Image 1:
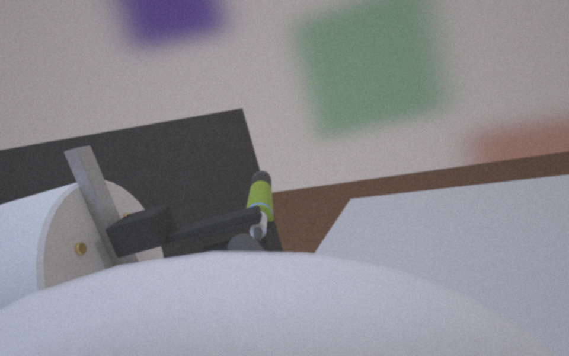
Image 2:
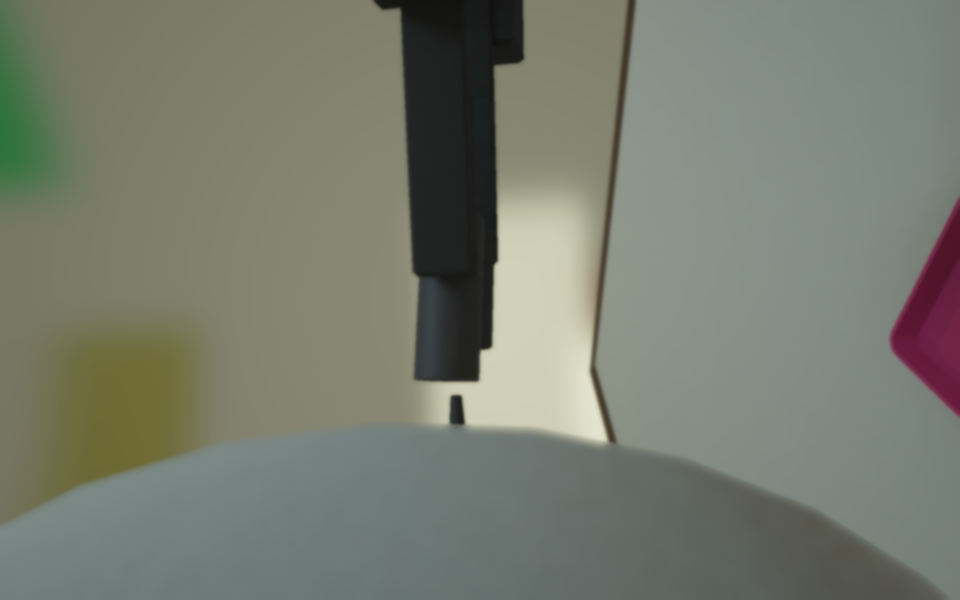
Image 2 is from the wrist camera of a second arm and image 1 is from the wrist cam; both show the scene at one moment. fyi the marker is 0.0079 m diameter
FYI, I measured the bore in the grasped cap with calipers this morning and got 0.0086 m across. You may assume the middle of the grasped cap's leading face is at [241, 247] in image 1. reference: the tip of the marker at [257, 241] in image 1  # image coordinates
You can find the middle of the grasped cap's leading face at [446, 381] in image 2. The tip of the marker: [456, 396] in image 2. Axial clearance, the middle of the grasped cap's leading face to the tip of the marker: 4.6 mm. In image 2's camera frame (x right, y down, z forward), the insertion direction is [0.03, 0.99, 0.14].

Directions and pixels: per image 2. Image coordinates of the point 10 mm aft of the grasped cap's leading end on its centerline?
[448, 324]

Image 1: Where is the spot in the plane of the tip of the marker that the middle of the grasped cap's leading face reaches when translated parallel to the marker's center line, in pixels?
[242, 242]

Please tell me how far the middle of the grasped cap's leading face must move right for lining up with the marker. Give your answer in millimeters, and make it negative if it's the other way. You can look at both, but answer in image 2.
2

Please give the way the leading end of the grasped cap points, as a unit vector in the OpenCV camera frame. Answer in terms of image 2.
[-0.03, 0.98, -0.19]

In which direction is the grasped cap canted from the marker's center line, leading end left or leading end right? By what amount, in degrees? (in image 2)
Left, 4 deg

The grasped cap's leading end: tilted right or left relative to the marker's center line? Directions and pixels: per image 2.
Left

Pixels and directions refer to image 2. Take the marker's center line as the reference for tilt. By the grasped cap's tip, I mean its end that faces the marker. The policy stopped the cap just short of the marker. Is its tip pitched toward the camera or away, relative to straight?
Its tip is pitched toward the camera.

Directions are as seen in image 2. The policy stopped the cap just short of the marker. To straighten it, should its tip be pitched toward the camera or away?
Its tip should be pitched away from the camera.

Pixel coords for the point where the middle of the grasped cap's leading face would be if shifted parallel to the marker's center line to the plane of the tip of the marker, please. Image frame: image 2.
[447, 406]

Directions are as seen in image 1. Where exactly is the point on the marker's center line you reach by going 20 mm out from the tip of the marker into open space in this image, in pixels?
[255, 265]

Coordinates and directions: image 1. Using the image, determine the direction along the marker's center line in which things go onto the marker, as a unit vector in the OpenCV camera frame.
[-0.06, -0.21, 0.98]

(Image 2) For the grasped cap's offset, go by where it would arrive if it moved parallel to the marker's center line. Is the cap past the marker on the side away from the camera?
No

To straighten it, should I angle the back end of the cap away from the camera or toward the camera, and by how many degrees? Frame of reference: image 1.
Away from the camera, 5 degrees
